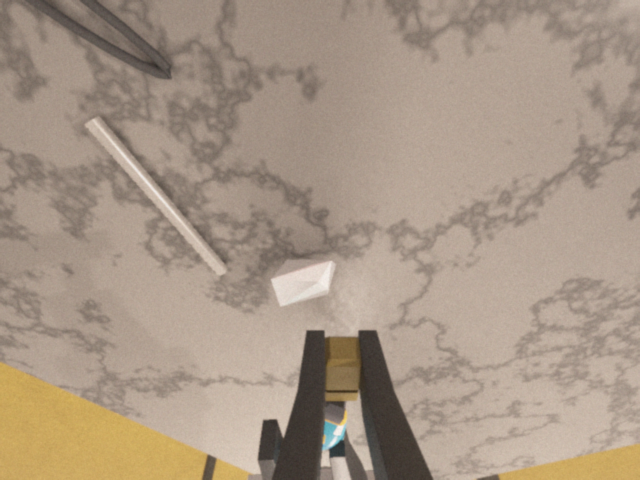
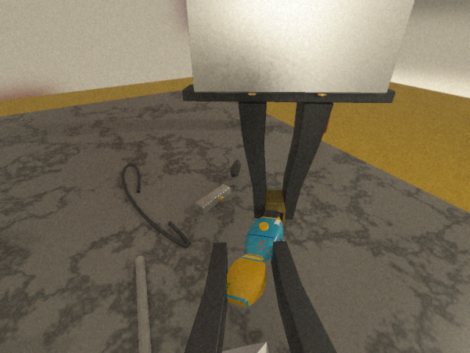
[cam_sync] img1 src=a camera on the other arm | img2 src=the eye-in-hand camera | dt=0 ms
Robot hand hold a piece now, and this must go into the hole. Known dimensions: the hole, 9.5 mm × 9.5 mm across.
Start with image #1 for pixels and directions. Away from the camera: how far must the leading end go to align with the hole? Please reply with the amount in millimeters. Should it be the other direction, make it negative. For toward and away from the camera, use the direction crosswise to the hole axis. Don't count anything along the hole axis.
+4.9
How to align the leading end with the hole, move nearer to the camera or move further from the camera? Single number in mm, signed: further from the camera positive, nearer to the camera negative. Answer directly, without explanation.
+4.9
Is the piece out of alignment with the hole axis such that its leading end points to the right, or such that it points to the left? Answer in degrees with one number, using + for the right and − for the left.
+19
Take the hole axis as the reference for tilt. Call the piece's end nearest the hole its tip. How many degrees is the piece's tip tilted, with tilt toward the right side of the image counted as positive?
19°
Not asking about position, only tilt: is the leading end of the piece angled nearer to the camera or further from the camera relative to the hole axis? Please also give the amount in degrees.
2° further
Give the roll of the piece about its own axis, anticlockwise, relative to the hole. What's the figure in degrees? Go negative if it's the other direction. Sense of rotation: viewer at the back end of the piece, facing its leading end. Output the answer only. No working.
+12
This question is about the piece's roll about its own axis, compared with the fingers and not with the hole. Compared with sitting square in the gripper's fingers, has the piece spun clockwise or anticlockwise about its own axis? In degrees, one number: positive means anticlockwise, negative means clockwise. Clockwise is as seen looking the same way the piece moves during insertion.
+11
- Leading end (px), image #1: (338, 399)
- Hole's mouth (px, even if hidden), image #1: (340, 386)
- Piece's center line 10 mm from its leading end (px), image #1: (329, 412)
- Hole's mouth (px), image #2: (275, 218)
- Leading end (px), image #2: (274, 213)
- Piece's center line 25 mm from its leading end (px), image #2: (262, 241)
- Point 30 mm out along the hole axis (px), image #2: (279, 256)
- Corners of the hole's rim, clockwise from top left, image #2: (268, 212), (283, 212), (281, 223), (267, 223)
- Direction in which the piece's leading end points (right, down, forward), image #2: [0.39, -0.50, 0.77]
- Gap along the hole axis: 1.2 mm
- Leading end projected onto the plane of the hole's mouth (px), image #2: (274, 212)
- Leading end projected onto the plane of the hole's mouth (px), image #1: (338, 397)
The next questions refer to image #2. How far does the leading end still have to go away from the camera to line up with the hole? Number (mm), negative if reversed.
+4.9
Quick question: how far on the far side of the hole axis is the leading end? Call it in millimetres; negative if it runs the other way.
-4.9
